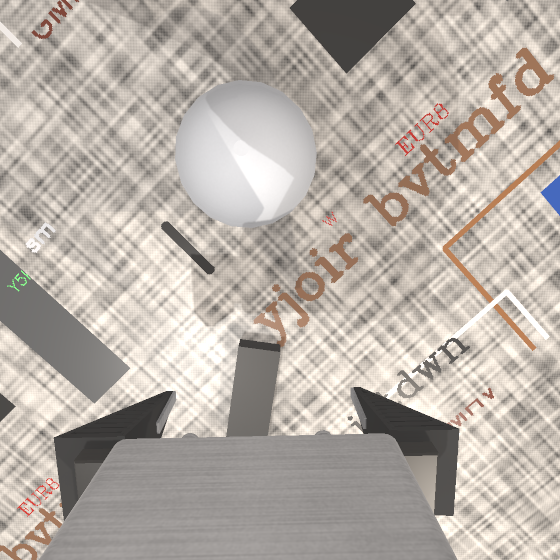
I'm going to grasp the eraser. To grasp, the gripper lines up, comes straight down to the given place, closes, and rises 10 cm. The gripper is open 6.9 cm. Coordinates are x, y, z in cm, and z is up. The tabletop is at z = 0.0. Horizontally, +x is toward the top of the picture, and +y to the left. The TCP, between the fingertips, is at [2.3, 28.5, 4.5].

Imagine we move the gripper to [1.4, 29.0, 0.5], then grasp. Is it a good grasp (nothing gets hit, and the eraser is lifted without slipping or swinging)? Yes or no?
Yes

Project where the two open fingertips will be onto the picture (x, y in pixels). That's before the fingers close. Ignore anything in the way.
[185, 376] and [325, 373]

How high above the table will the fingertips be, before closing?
0.5 cm

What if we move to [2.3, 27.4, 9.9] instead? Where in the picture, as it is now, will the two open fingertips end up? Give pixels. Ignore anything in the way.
[170, 485] and [425, 479]

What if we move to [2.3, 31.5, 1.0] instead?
[129, 362] and [274, 359]
